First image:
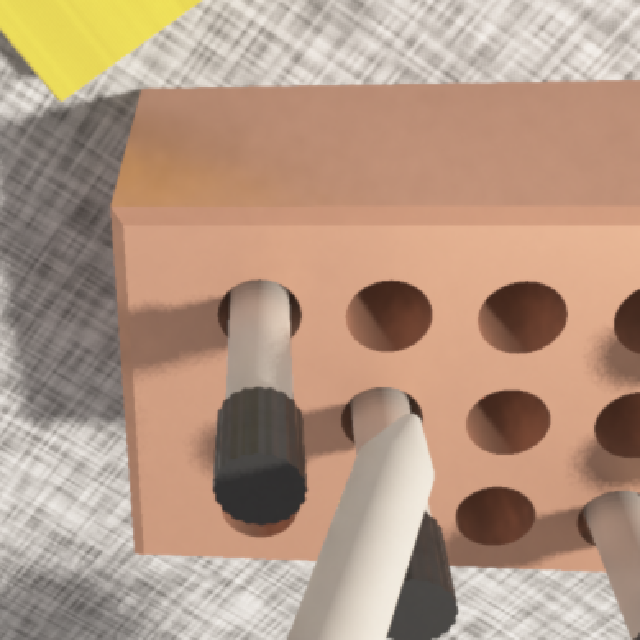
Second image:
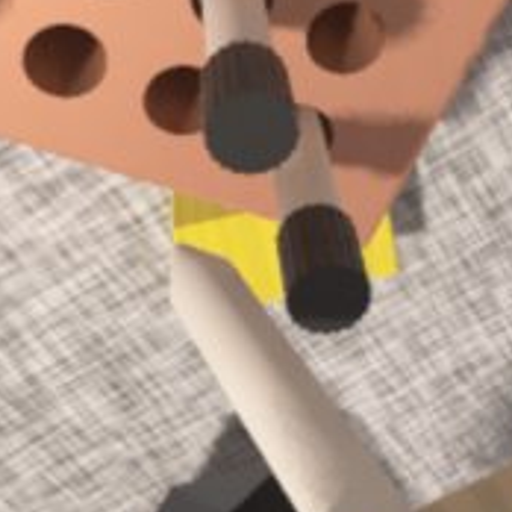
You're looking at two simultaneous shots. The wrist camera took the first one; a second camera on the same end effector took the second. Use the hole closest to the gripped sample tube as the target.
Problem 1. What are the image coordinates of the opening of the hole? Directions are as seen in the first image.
(388, 316)
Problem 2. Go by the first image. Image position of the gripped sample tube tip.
(411, 420)
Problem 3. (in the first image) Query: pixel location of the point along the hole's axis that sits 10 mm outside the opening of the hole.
(396, 355)
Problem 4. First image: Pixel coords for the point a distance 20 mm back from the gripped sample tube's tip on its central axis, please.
(367, 547)
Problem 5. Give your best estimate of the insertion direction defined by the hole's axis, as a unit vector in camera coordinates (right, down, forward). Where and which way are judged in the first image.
[0.11, -0.48, 0.87]
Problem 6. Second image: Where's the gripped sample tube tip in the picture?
(179, 250)
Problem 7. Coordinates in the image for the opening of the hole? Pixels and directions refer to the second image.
(183, 100)
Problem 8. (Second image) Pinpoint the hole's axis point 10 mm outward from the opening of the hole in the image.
(185, 135)
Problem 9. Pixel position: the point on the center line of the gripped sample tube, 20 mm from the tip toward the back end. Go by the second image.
(245, 348)
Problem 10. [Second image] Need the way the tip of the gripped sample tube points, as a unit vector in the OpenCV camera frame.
[-0.48, -0.39, 0.79]
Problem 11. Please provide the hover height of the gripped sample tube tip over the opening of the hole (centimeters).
3.07
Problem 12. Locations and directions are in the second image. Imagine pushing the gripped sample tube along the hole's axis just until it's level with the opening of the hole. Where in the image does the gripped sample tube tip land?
(176, 126)
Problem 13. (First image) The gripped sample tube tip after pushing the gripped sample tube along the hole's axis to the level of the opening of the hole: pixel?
(385, 289)
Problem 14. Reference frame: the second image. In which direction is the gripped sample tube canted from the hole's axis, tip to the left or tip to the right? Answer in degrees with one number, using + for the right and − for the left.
-21.0
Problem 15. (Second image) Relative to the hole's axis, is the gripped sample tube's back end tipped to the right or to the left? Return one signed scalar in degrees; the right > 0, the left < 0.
21.0
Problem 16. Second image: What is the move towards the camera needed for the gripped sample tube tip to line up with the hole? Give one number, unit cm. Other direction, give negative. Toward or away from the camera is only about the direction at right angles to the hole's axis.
0.45
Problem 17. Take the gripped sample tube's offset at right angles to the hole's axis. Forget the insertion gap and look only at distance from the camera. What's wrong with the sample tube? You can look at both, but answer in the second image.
Too far from the camera.
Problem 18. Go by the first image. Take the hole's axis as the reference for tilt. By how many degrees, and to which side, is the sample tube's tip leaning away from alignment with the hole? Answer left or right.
20.6 degrees, right
